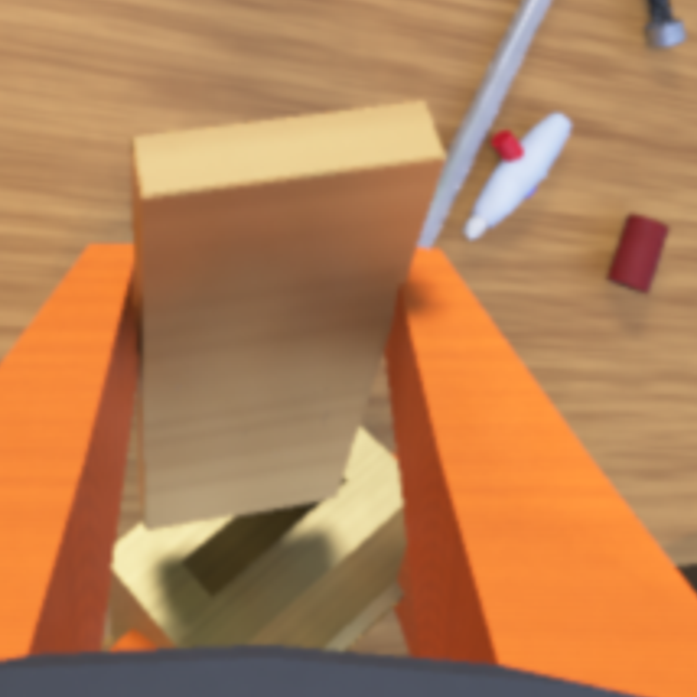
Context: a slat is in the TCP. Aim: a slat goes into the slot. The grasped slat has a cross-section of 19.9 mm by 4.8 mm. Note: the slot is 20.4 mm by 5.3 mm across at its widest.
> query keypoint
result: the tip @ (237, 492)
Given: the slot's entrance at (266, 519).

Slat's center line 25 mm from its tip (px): (253, 386)
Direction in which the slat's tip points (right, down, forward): [-0.05, 0.63, 0.77]
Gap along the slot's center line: 11.7 mm
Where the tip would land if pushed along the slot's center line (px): (234, 542)
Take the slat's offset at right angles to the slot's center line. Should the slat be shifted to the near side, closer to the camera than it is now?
No
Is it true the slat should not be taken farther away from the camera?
No
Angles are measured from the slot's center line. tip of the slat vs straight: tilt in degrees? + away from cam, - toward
+5.9°
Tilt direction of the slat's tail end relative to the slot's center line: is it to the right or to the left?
Right
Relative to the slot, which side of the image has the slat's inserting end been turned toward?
Left
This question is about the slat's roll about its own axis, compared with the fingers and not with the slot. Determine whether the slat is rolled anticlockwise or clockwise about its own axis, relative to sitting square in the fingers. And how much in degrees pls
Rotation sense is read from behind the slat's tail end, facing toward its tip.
12.3° anticlockwise
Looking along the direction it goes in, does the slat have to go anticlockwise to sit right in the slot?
Yes
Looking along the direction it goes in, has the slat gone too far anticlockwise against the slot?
No
